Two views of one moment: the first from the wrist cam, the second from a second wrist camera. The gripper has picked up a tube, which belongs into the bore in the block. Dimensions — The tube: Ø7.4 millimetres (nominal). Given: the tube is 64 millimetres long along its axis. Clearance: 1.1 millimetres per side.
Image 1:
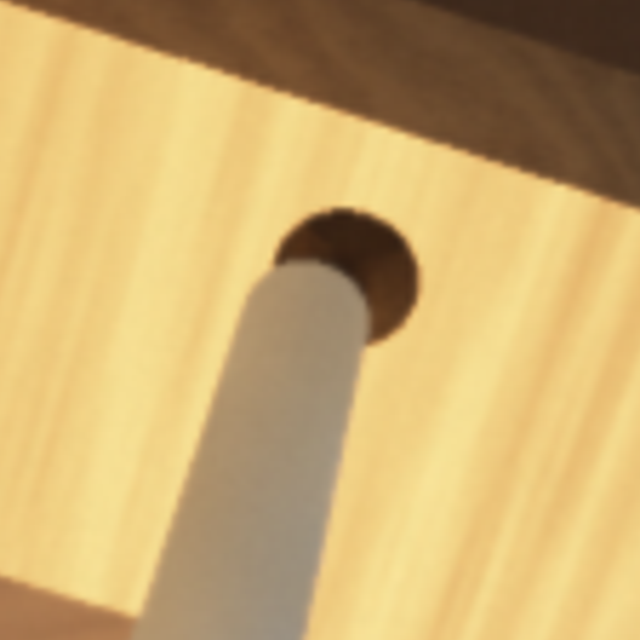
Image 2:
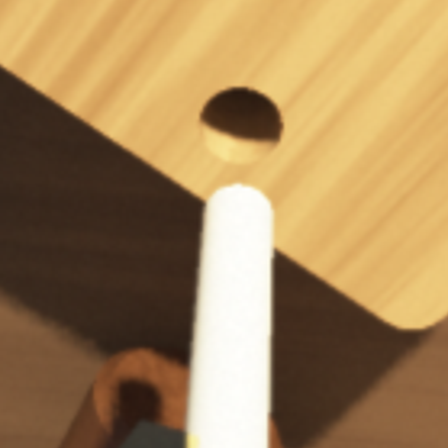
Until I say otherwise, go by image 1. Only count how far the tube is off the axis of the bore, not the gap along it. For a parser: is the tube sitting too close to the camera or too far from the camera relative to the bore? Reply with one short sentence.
It is too close to the camera.

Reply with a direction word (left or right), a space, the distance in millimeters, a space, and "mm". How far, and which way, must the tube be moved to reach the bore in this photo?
right 1.7 mm

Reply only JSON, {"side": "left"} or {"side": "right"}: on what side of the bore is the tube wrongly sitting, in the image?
{"side": "left"}
